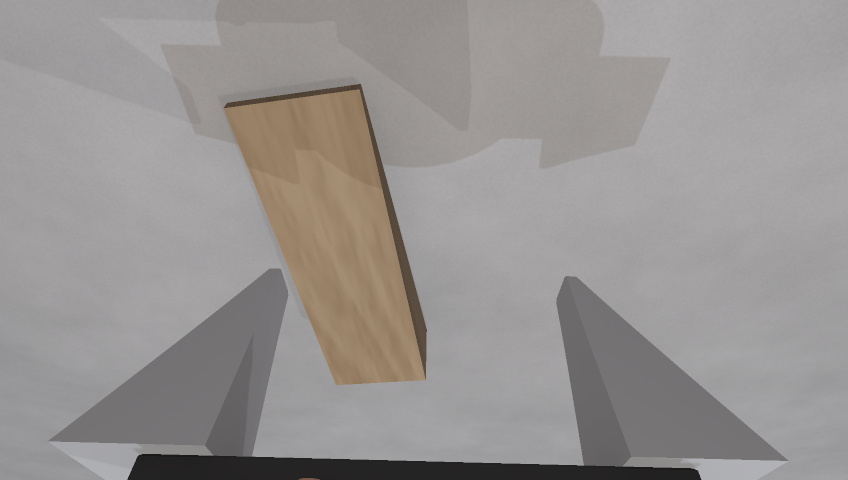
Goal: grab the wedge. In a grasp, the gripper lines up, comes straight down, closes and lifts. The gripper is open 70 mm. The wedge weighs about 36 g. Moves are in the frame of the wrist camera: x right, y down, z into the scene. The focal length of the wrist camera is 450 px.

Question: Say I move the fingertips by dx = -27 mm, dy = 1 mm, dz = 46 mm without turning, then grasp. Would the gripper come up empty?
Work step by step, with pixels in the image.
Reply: Open fingertips: (249, 271) and (445, 276)
Their height above the table: 8 mm
Way in: clear.
The fingers overlap it by 9 mm from their tips.
Width at the pads: 39 mm
Once gripped, the pads press on it about 10° from head-on.
Weight: about 36 g
Center of mass: (358, 287), 7 mm horizontally from the middle of where it's gripped
The pads can hold that.
Answer: No.
